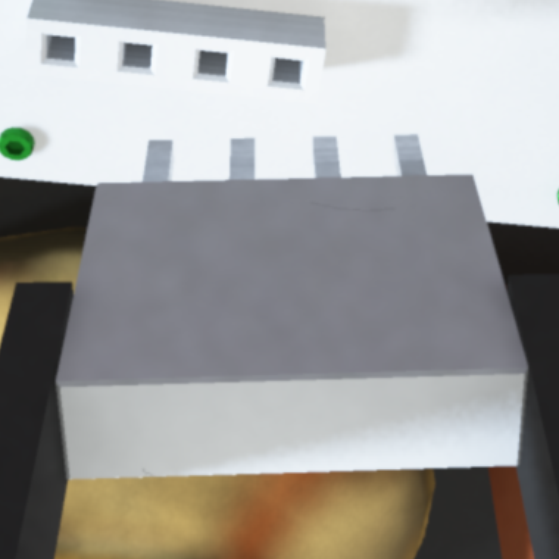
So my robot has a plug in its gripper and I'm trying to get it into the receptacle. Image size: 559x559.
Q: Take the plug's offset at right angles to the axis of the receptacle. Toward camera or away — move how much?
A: 0.8 mm toward the camera.

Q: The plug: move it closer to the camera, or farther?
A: Closer

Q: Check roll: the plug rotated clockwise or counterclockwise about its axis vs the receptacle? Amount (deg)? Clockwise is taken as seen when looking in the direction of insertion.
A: 8° counterclockwise

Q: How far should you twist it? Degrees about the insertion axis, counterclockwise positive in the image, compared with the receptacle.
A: -8

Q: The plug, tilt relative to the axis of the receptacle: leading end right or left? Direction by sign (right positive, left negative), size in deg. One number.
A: -1

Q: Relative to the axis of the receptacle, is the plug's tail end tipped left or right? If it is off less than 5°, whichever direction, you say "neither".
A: neither

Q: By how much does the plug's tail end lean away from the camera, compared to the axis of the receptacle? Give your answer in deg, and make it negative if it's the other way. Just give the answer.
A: -8

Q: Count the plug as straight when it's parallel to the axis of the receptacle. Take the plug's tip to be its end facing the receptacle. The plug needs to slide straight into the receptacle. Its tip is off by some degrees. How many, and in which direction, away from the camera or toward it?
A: 8 degrees, away from the camera.

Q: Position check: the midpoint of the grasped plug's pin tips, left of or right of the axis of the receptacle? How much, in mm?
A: 11.6 mm right

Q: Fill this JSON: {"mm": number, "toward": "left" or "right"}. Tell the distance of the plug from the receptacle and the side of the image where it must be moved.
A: {"mm": 11.6, "toward": "left"}
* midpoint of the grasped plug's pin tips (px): (283, 147)
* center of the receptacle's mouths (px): (174, 61)
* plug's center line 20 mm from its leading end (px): (288, 267)
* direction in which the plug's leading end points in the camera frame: [-0.04, -0.43, 0.90]
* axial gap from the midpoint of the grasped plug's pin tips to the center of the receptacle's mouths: 12.5 mm
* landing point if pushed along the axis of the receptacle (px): (284, 74)
